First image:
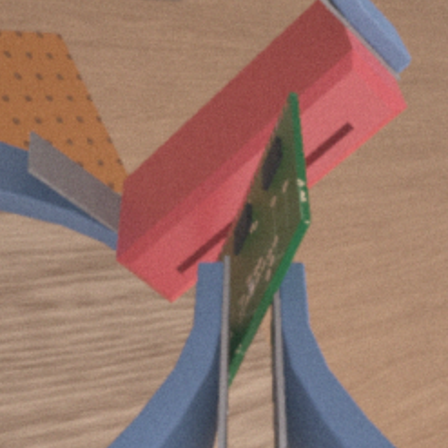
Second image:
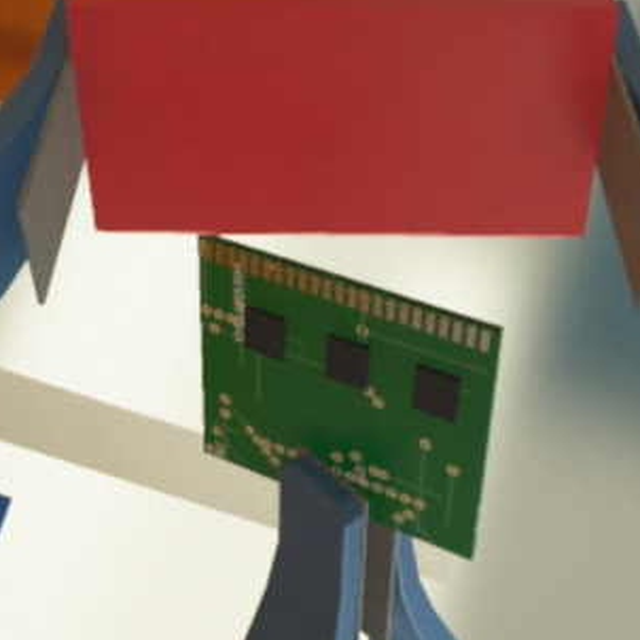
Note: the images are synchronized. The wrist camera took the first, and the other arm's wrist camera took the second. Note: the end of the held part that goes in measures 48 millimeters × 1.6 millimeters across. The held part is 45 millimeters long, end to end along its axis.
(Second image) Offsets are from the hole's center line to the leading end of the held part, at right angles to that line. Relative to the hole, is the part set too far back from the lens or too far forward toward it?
Too far forward toward the lens, 6.5 mm.
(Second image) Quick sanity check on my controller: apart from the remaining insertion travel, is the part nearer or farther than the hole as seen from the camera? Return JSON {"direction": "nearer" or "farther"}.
{"direction": "nearer"}
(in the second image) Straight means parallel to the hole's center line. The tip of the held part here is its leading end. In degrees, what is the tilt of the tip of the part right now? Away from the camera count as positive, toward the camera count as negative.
+3°
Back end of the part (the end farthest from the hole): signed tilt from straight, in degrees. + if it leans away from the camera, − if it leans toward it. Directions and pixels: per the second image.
-3°
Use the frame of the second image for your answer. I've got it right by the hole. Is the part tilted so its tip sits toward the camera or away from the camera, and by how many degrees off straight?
Tip away from the camera, 3°
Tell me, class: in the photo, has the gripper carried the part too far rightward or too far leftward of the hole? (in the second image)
It has carried it too far rightward.
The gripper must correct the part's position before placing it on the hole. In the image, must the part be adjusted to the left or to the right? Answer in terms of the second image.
To the left
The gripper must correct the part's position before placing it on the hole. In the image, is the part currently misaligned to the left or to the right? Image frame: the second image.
To the right
